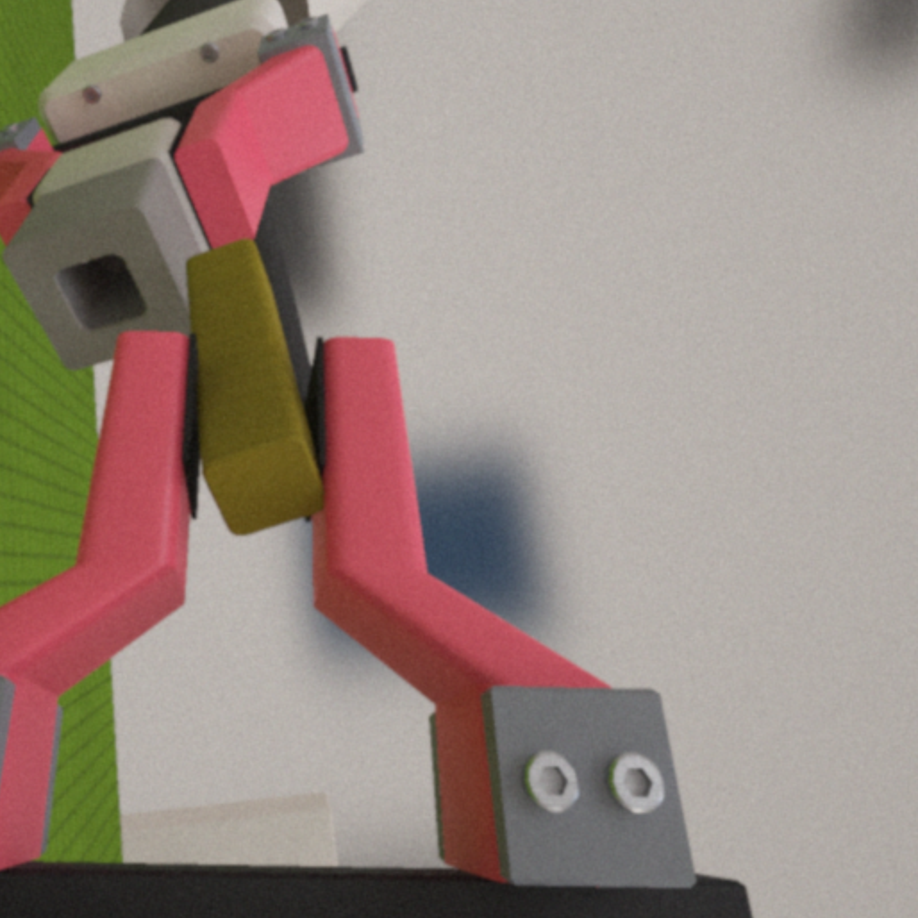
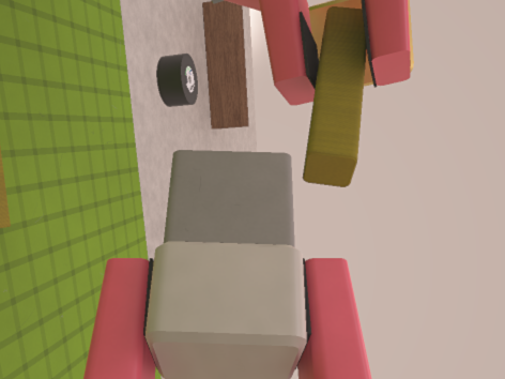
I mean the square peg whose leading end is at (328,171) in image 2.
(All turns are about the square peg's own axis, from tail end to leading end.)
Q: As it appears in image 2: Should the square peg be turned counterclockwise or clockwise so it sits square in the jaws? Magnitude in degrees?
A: counterclockwise, 20 degrees

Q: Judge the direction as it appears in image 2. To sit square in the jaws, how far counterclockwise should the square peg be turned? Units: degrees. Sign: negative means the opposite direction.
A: 20

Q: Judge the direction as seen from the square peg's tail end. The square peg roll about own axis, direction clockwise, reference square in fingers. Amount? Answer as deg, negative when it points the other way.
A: -20

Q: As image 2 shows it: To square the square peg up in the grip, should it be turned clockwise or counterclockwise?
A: counterclockwise
